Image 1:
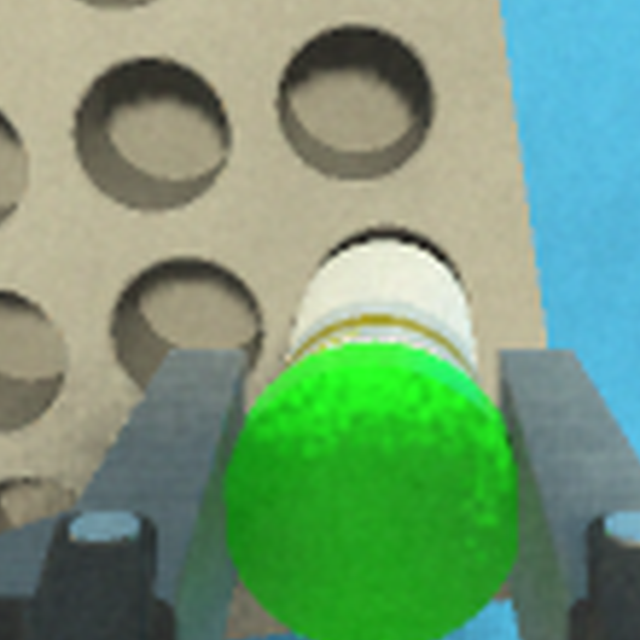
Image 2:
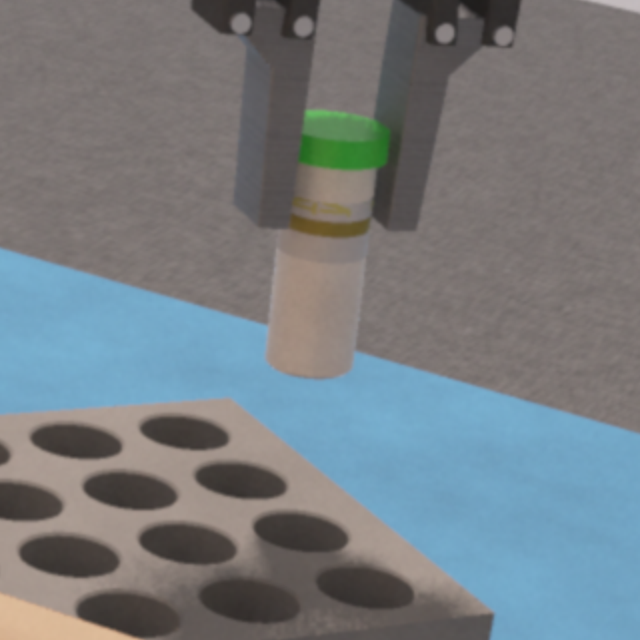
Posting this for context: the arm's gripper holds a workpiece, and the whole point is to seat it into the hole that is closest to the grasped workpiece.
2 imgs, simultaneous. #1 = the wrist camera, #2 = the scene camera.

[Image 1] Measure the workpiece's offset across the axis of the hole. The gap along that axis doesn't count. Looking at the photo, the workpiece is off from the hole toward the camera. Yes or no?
Yes
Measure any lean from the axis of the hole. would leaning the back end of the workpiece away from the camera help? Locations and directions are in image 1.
yes
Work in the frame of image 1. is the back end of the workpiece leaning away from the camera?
no
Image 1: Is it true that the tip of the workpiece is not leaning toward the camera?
Yes
